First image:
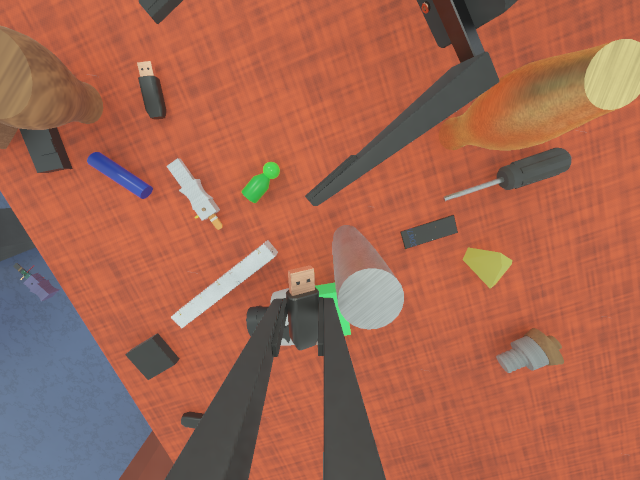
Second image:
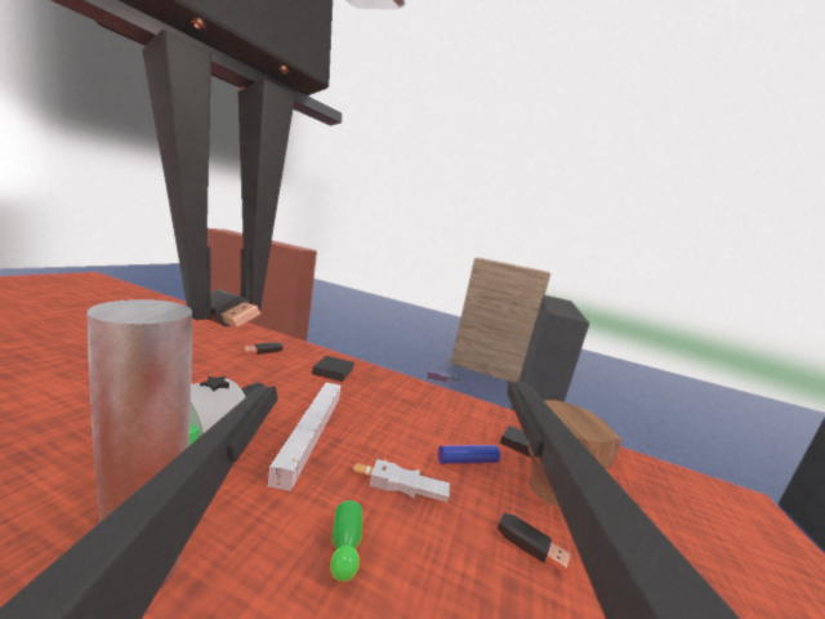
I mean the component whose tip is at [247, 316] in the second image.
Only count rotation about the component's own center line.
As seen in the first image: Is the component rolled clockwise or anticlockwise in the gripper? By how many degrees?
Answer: anticlockwise, 26°

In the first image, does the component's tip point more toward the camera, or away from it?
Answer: toward
